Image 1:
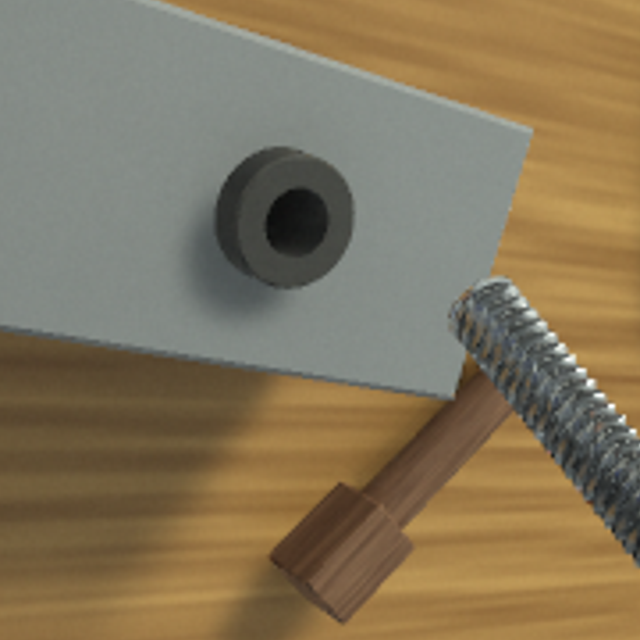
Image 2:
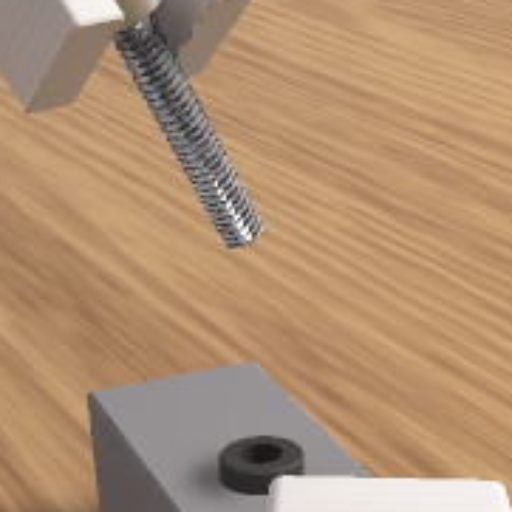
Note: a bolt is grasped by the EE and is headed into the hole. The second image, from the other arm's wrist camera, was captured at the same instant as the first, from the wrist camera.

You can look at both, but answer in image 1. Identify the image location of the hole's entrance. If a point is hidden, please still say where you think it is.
[297, 223]
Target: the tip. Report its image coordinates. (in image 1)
[479, 302]
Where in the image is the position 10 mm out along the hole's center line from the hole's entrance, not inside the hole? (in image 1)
[343, 243]
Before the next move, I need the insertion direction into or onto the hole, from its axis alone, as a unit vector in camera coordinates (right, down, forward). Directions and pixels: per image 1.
[-0.70, -0.30, 0.65]
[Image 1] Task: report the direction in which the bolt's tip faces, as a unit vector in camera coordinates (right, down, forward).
[-0.61, -0.70, 0.37]
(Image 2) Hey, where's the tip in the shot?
[243, 234]
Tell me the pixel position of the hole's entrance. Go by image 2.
[260, 453]
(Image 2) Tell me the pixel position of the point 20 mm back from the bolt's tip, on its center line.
[197, 148]
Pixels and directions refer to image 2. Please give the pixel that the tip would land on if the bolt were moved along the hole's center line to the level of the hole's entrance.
[255, 443]
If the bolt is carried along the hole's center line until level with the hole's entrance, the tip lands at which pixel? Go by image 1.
[265, 209]
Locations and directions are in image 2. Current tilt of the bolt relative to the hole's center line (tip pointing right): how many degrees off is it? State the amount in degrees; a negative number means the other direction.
20
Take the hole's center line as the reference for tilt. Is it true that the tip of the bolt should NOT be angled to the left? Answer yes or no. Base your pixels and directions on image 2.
no
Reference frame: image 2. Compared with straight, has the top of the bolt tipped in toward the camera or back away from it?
It has tipped 21 degrees in toward the camera.
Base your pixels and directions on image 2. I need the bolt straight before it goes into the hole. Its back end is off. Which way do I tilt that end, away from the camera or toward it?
Away from the camera.
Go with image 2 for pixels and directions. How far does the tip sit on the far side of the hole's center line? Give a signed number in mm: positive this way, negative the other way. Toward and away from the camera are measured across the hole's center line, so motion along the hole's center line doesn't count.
4.6
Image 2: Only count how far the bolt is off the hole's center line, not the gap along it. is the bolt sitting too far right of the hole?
no
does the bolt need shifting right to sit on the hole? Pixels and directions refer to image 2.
yes
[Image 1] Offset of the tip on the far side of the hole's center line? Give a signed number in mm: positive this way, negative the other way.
-4.7
